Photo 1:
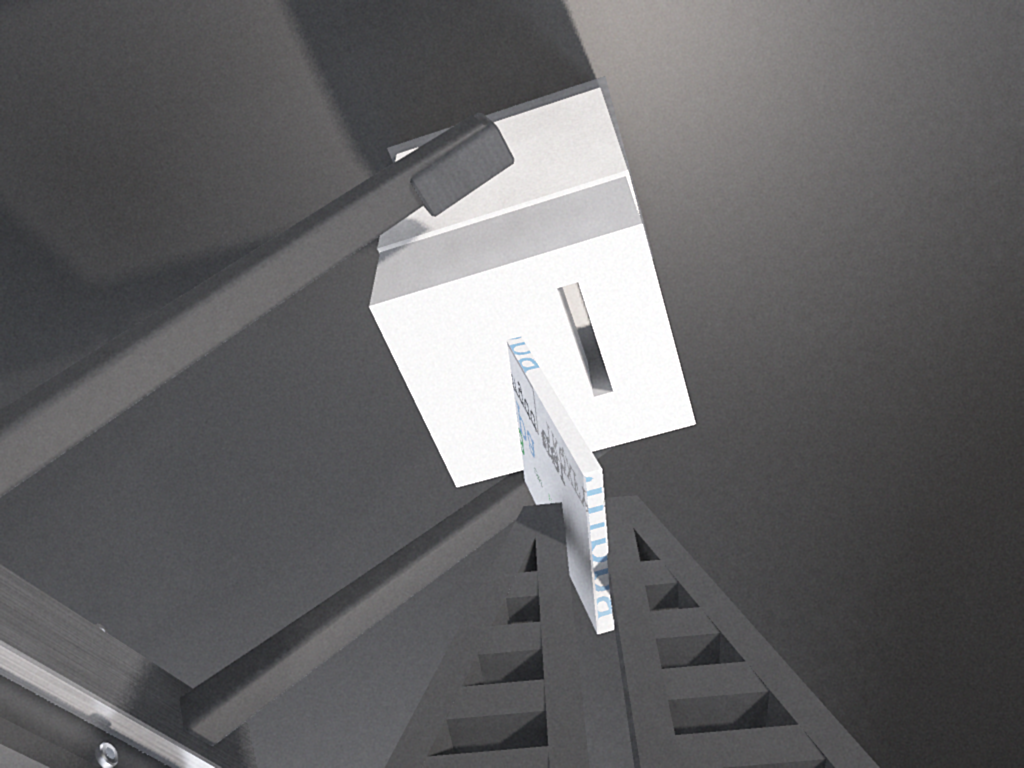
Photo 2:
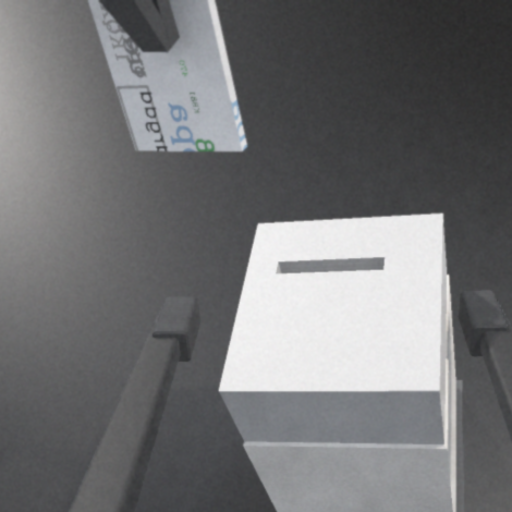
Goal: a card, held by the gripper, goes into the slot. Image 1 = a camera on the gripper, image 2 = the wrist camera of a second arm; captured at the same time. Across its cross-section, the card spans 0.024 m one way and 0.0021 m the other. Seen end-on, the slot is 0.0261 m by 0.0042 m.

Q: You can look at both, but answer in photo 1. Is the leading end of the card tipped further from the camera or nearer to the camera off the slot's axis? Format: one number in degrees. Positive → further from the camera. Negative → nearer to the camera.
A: 3
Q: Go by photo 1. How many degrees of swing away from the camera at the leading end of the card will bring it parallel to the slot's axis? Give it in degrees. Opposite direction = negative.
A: -3
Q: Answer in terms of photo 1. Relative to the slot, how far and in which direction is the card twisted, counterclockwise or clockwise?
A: It's twisted 12° clockwise.
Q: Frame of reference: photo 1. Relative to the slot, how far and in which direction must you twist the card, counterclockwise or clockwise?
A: Twist it 12° counterclockwise.
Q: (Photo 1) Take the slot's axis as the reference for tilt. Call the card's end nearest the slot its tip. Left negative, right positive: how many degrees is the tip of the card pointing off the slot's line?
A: -14°
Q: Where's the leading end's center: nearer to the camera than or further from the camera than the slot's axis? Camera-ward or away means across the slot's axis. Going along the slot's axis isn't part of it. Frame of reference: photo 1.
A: nearer
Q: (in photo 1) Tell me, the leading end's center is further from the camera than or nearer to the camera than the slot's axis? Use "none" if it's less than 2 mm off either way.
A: nearer
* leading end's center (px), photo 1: (522, 411)
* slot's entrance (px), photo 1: (586, 342)
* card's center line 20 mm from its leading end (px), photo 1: (566, 494)
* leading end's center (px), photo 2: (190, 149)
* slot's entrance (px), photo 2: (329, 265)
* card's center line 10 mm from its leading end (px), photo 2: (176, 98)
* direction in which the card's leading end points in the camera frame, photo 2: [0.16, 0.80, 0.58]
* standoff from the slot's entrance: 42.5 mm
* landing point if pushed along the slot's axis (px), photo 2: (245, 293)
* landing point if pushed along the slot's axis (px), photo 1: (514, 268)
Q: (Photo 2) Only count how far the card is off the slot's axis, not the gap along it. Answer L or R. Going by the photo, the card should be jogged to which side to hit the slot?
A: R
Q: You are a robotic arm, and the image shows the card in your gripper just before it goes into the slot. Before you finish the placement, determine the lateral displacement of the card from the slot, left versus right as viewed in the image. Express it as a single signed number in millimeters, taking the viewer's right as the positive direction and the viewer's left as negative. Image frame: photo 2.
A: -21.0 mm
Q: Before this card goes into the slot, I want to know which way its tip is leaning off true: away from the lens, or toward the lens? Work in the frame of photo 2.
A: Toward the lens
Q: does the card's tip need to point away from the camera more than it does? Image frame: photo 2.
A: yes
